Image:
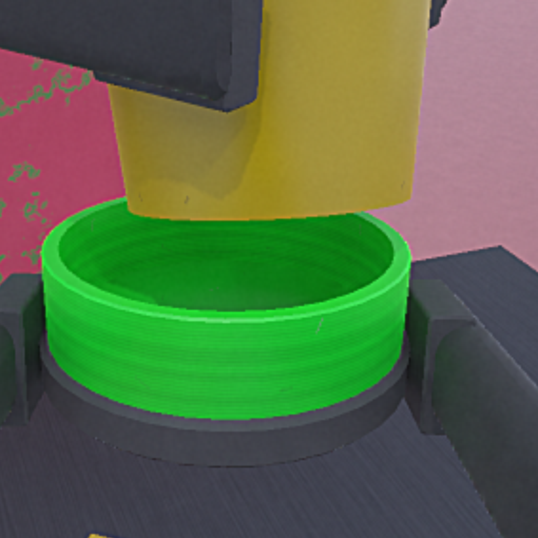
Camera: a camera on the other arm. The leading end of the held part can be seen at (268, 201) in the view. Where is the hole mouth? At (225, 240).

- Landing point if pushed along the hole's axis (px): (266, 240)
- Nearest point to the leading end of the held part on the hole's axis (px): (226, 200)
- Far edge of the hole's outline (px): (230, 190)
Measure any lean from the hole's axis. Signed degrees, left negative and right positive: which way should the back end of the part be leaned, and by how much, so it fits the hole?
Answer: +4°
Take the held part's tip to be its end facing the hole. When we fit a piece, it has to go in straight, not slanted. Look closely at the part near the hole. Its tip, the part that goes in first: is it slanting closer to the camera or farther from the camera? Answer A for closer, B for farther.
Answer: A
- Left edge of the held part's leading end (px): (130, 207)
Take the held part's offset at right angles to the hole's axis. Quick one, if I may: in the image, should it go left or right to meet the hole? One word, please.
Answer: left
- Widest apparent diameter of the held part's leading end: 282 px
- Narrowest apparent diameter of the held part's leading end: 32 px
